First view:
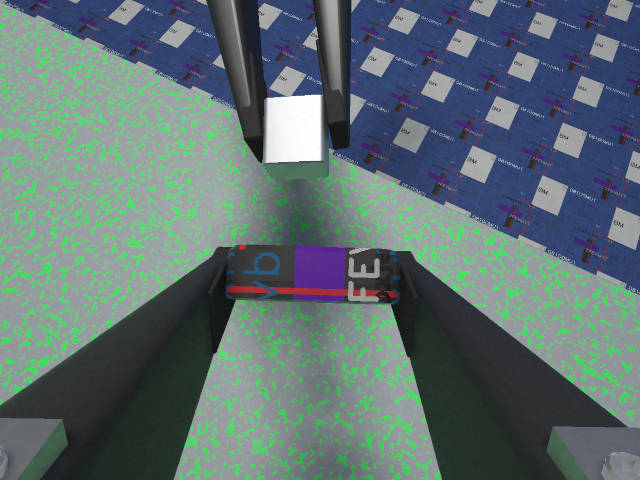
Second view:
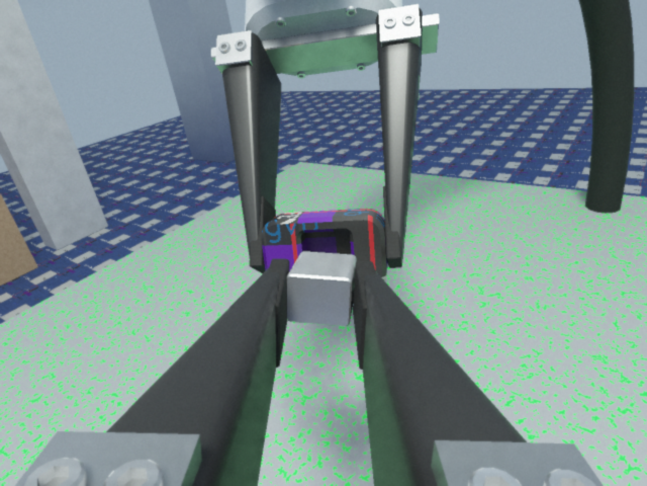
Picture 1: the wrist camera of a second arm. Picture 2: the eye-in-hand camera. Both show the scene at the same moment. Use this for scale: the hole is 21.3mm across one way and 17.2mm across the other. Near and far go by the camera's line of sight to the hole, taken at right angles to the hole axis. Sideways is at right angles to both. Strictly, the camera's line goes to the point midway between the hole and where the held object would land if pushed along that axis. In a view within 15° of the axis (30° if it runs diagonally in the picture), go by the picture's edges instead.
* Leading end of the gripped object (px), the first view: (297, 171)
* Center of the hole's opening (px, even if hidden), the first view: (309, 252)
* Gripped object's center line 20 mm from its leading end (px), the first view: (297, 117)
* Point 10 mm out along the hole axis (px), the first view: (310, 222)
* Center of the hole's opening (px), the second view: (325, 251)
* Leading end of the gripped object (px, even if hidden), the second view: (327, 274)
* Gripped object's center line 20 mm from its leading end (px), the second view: (319, 296)
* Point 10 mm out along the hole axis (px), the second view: (321, 259)
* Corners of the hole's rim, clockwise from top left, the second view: (299, 233), (349, 231), (352, 270), (303, 271)
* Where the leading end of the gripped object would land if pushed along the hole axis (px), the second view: (338, 252)
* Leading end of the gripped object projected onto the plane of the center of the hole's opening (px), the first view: (293, 251)
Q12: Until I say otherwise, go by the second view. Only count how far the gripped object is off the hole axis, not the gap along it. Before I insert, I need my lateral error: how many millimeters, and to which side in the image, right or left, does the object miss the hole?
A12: 5 mm, right
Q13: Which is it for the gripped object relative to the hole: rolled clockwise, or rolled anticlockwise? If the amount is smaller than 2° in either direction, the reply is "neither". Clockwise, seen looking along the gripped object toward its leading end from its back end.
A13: Clockwise
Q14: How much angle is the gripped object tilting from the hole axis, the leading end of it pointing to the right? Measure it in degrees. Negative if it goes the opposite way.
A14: -3
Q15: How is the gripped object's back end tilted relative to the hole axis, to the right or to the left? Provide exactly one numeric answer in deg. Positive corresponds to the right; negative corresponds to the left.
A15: 3
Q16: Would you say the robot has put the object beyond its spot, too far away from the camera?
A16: No
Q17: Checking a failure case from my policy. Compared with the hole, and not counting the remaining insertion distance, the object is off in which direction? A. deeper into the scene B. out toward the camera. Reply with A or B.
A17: B
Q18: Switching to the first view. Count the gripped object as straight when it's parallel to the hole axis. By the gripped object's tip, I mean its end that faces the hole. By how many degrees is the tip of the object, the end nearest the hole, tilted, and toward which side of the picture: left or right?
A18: 2° to the right
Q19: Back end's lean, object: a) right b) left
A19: b
